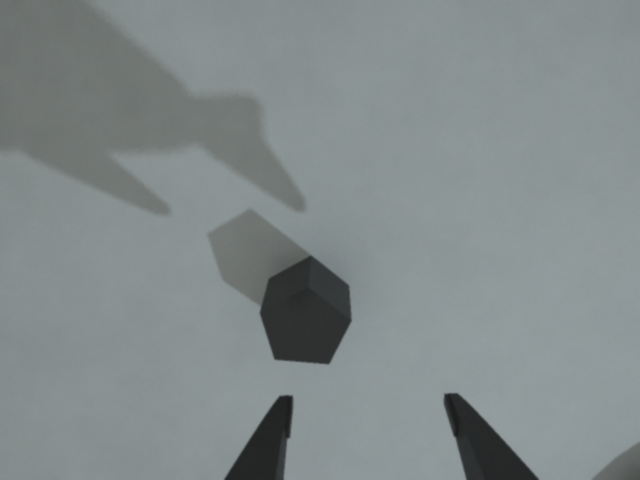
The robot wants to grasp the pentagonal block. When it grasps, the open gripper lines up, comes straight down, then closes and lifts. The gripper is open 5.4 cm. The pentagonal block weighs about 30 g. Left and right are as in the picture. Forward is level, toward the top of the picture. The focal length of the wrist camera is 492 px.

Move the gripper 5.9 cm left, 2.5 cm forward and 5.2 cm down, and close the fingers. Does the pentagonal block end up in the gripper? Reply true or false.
false
